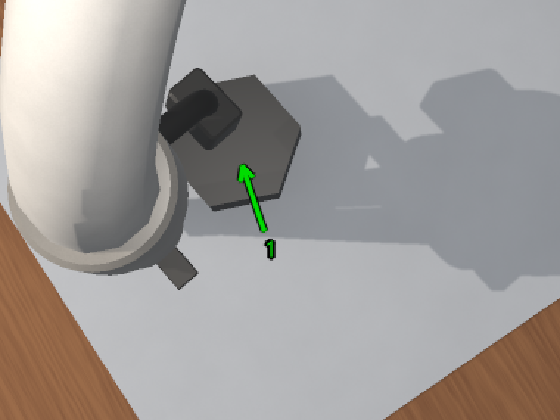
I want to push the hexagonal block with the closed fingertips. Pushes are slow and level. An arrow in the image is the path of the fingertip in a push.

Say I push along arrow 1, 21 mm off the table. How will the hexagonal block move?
It slides along with almost no turn.
